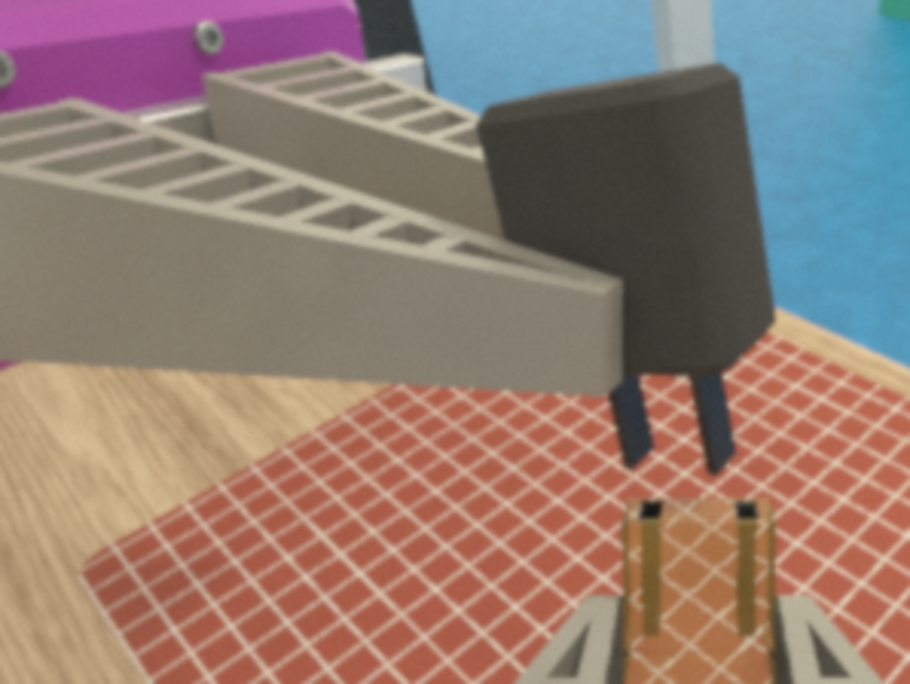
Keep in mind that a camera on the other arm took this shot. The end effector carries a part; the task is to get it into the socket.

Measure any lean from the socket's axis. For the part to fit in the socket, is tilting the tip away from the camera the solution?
No
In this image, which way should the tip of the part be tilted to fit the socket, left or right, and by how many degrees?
Left, 10 degrees
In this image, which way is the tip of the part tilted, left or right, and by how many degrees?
Right, 10 degrees
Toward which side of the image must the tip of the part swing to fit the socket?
Left
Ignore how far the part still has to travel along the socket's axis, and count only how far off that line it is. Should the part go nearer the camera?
Yes
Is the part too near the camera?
No
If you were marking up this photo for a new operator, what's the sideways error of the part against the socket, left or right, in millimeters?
Left, 2 mm
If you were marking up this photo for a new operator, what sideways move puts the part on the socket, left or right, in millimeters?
Right, 2 mm
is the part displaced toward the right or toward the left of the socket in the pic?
toward the left
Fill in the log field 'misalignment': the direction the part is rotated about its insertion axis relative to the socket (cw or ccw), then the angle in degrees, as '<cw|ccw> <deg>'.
cw 27
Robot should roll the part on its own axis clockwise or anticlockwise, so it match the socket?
anticlockwise
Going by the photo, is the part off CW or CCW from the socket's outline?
It's off 27° CW.
